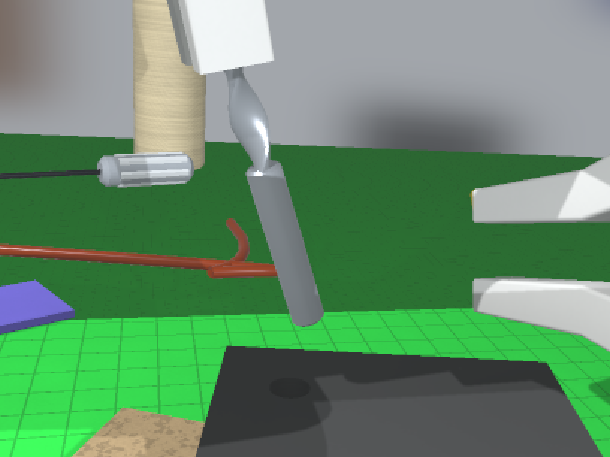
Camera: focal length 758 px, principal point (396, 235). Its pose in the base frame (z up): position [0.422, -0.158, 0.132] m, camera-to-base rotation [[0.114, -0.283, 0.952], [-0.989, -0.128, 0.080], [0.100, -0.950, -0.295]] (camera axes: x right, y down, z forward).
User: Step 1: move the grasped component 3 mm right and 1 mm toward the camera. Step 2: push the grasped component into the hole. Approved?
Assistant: Not yet. That move goes the wrong way. Swing the grasped component's tail end 18 deg right and 7 deg away from the camera, pivoting on its lower end. Shift the grasped component 3 mm left and 1 mm toward the camera. Then guide it straight in.
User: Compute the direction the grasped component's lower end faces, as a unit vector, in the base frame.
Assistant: [0.18, -0.28, -0.94]
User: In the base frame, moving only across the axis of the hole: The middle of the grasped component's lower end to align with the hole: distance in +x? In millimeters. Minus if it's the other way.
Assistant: -2
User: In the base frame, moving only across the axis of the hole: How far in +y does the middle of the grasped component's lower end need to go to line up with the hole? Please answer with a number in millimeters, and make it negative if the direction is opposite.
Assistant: +2
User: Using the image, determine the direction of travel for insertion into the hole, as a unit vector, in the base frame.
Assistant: [0.00, 0.00, -1.00]
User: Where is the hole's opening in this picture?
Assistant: (289, 387)
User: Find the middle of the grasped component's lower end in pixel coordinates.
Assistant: (308, 319)
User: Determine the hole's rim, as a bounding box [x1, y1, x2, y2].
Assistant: [268, 377, 310, 398]
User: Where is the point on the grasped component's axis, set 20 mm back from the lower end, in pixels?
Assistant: (278, 217)
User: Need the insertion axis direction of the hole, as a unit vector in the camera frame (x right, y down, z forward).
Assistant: [-0.10, 0.95, 0.29]
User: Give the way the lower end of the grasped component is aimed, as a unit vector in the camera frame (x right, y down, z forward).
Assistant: [0.20, 0.88, 0.42]
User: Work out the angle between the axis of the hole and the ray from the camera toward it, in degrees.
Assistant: 61
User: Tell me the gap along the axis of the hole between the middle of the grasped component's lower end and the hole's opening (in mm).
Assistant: 13
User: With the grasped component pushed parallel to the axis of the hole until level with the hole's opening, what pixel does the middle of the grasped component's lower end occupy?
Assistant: (304, 384)
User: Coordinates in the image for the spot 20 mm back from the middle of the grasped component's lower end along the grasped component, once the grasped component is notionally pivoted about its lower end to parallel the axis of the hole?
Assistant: (316, 209)
